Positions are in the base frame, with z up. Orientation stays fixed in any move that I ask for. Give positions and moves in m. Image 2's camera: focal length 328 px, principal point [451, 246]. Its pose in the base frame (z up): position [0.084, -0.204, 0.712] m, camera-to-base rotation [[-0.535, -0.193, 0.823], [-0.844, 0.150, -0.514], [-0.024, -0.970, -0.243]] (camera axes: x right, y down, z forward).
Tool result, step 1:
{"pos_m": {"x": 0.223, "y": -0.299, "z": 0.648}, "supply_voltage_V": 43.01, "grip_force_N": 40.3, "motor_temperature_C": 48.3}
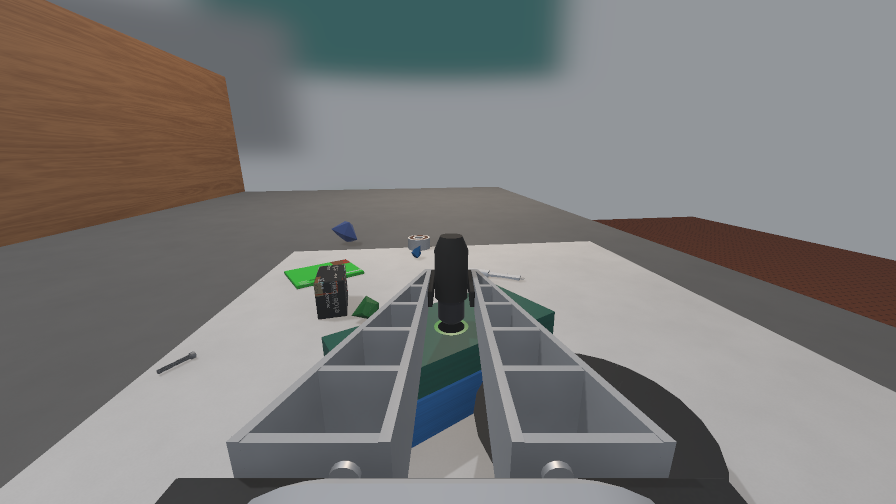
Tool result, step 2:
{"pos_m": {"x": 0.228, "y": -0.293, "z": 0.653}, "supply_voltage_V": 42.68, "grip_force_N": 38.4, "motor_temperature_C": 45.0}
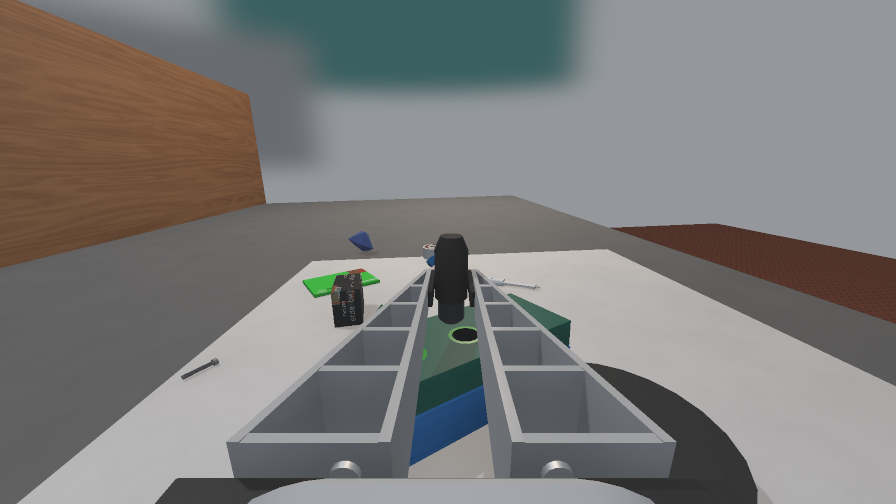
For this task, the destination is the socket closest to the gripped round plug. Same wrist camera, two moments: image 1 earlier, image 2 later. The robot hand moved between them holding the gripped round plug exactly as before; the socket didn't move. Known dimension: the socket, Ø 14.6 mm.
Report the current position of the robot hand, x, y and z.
{"x": 0.228, "y": -0.293, "z": 0.653}
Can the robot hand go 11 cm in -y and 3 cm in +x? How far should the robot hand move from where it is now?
{"x": 0.030, "y": -0.110, "z": 0.000}
